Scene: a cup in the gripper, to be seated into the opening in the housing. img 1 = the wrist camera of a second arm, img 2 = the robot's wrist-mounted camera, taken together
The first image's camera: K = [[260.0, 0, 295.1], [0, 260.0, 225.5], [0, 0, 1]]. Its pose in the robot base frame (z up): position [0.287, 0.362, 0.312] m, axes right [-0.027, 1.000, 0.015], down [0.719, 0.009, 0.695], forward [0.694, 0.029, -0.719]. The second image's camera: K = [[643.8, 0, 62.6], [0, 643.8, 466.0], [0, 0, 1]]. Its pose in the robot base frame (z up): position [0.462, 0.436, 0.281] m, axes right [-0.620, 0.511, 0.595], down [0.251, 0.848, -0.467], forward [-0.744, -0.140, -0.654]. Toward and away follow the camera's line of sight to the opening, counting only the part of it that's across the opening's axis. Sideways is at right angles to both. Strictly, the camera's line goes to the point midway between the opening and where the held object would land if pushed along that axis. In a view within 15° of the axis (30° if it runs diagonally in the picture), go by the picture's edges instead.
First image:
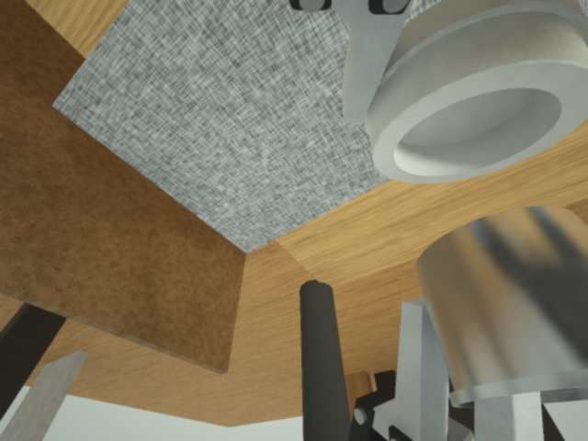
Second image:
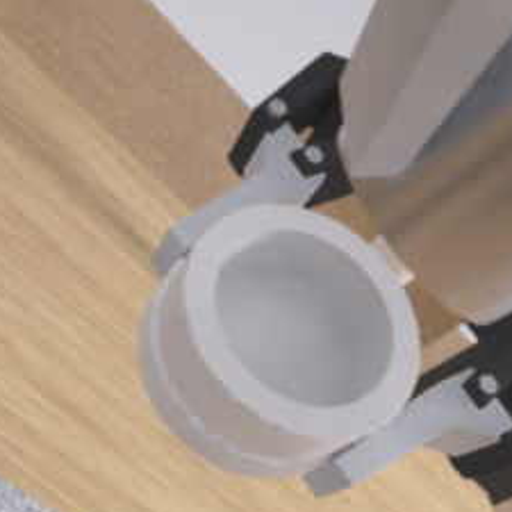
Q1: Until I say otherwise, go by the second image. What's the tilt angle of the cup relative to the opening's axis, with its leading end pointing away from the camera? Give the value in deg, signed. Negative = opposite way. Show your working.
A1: If it were straight, the cup would be seen about 55° from end-on
It's seen about 76° from end-on
Its tail end leans 76 - 55 = 21° farther from the camera, so its leading end points closer to the camera
Final answer: -21
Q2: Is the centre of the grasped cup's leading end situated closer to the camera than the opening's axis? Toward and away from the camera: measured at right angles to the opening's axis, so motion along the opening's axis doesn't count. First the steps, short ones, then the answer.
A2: The second image: leading end at (421, 220), opening at (306, 314)
The first image: leading end at (488, 254), opening at (466, 143)
Let g be the gap along the axis, d the offset away from the second image's camera, and s the offset downward in the second image
s ≈ 0.8 mm
In the second image it looks 21.4 mm out along the axis: 0.71 g + 0.71 d = 21.4
In the first image it looks 30.8 mm out along the axis: 0.87 g - 0.43 d + 0.23 s = 30.8
Solving: g = 33.5 mm, d = -3.4 mm
Final answer: yes
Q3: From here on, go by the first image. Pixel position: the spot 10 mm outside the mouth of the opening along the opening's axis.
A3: (473, 172)
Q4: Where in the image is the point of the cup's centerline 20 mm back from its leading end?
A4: (533, 328)
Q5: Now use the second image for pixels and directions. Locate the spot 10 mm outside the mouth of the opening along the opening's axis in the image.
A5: (336, 288)
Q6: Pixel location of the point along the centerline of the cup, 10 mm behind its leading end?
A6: (485, 173)
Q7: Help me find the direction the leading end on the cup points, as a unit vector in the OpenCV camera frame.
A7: [-0.53, 0.40, 0.74]
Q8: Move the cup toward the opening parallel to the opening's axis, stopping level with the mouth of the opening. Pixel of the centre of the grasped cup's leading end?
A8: (300, 325)
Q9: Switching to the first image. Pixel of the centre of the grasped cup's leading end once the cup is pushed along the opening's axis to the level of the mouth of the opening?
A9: (464, 148)
